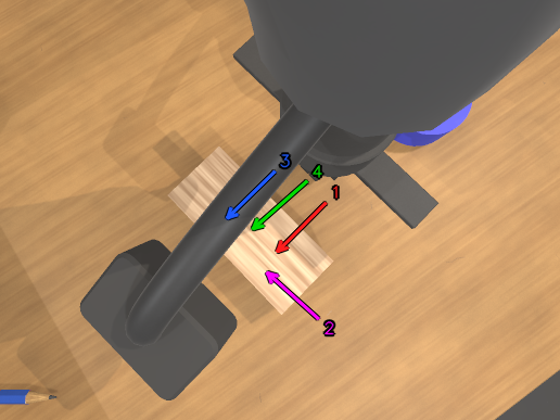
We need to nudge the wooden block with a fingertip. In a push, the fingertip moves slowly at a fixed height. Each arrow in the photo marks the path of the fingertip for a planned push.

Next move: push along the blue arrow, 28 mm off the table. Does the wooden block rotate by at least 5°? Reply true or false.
true
